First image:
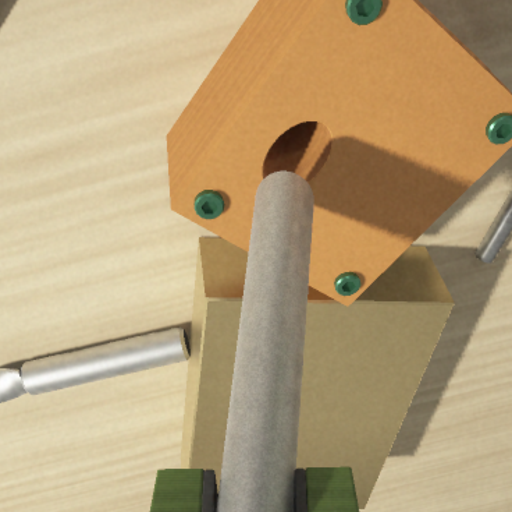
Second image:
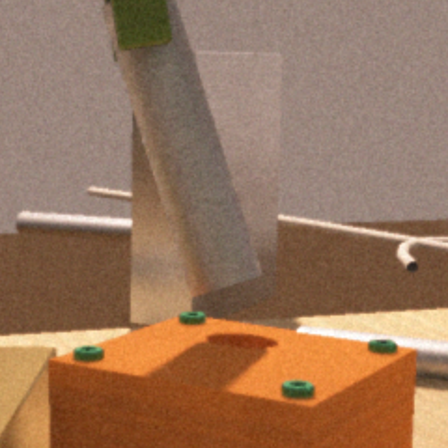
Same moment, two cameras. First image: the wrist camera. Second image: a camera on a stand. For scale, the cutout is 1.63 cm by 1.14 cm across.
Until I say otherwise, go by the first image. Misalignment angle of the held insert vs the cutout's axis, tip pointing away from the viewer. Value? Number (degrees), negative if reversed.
-13

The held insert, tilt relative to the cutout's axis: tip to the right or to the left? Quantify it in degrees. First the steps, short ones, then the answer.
Tip at (284, 201)
50 mm back along its center line: (259, 459)
If it were straight, that would be at (344, 405)
The difference has a component of 103.9 px to the left
At about 7.06 px/mm, that's 103.9 / 7.06 = 14.7 mm
Its rear end leans asin(14.7 / 50) = 17° that way, so its tip points to the right
So: right, 17°

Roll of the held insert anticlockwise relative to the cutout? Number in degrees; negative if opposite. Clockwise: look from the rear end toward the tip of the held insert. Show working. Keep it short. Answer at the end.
Across its tip, its midline runs from (255, 199) to (313, 203)
Matched to the cutout, that would run from (261, 187) to (306, 214)
So it's rolled about 38° anticlockwise
So: 38

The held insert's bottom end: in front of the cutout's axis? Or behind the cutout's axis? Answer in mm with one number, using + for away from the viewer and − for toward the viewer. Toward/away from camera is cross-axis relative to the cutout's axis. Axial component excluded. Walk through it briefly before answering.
The first image: tip at (284, 201), cutout at (297, 158)
The second image: tip at (227, 286), cutout at (242, 340)
Let g be the gap along the axis, d the offset away from the first image's camera, and s the offset to the right in the first image
s ≈ -4.8 mm
In the first image it looks 6.5 mm out along the axis: 0.5 g + 0.86 d + 0.03 s = 6.5
In the second image it looks 11.4 mm out along the axis: 0.97 g - 0.1 d - 0.21 s = 11.4
Solving: g = 10.9 mm, d = 1.4 mm
So: 1.4

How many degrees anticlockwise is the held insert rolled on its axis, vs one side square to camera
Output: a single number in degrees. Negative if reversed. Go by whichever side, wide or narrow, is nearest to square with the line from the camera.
3
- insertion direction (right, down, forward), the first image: [-0.15, -0.69, 0.71]
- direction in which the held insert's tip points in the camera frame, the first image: [0.08, -0.87, 0.48]
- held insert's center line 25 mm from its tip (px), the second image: (192, 173)
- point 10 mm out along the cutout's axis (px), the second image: (243, 293)
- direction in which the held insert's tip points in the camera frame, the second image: [0.30, 0.95, -0.01]
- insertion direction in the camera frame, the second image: [-0.02, 0.99, 0.17]
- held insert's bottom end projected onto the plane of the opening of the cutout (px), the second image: (226, 335)
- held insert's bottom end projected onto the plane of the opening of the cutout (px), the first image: (276, 172)

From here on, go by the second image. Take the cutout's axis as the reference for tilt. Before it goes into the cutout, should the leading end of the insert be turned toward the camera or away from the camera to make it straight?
away
